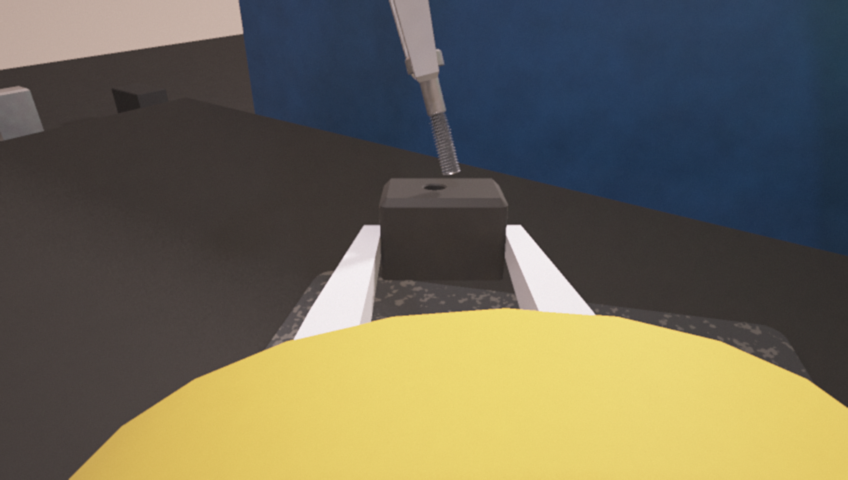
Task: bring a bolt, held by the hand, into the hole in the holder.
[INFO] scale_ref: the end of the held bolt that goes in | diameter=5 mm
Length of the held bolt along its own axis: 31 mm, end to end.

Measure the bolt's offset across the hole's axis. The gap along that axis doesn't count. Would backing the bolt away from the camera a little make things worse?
No

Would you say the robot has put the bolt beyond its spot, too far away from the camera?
No

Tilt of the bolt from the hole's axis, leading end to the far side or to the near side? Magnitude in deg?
7° to the near side

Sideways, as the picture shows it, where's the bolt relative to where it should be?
Too far right

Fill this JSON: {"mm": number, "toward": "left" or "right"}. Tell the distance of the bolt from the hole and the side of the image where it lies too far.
{"mm": 5, "toward": "right"}

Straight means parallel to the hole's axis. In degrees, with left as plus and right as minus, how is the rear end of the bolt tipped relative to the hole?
+15°

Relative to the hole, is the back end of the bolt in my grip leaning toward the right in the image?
No

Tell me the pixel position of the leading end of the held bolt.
(451, 173)

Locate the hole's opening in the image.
(434, 186)

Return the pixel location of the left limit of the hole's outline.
(423, 186)

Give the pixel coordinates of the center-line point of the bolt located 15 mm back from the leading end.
(437, 117)

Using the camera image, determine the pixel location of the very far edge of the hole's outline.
(434, 183)

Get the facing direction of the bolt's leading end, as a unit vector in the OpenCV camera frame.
[0.25, 0.94, 0.23]

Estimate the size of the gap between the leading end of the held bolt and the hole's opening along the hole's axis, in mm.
4

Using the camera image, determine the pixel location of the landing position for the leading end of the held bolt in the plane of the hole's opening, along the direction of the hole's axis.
(451, 188)

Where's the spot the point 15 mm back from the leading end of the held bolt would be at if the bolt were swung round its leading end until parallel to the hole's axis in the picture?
(452, 115)
